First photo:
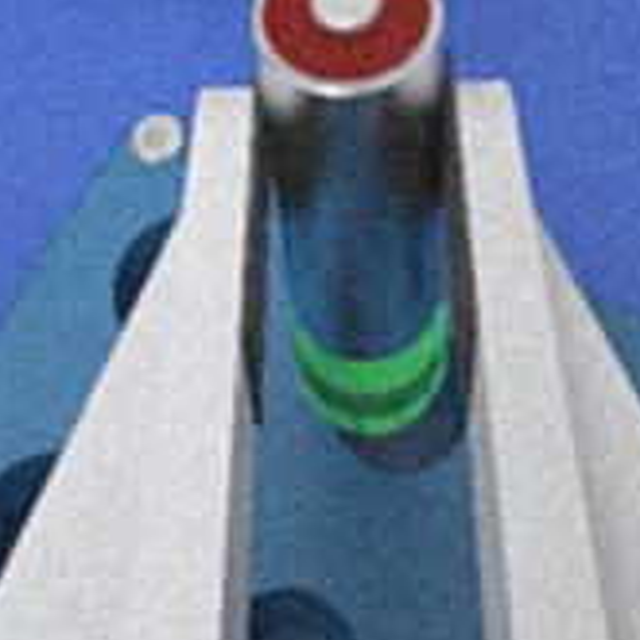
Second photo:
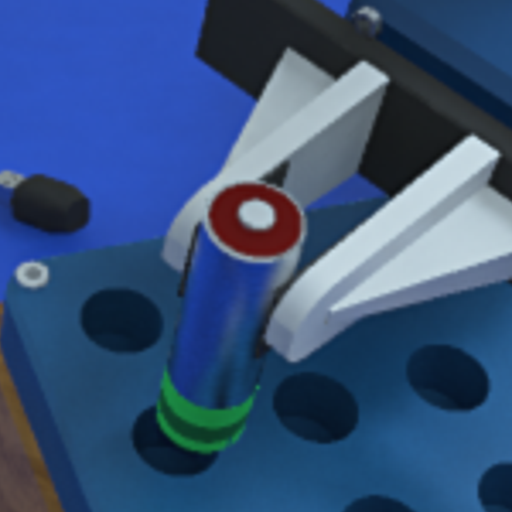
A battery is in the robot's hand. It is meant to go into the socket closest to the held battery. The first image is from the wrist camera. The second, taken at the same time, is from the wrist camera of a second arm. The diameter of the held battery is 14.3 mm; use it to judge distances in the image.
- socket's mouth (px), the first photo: [399, 389]
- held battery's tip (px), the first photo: [371, 353]
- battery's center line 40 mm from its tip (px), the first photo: [352, 92]
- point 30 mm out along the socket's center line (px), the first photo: [403, 245]
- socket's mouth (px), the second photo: [176, 438]
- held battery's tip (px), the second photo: [200, 414]
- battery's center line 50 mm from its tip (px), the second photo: [255, 219]
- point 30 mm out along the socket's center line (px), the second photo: [209, 323]
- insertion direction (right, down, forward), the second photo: [-0.12, 0.68, 0.72]
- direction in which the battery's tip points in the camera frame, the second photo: [-0.08, 0.63, 0.78]
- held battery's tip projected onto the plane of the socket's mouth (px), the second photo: [190, 448]
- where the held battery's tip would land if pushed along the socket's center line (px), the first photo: [371, 394]

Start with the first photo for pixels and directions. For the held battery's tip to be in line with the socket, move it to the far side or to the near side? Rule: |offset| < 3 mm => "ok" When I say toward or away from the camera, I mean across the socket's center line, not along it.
ok

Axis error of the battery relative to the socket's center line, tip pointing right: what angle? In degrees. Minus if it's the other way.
2

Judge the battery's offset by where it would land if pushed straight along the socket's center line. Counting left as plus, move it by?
-3 mm

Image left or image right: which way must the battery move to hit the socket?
Image right

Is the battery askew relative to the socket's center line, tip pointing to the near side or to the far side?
near side
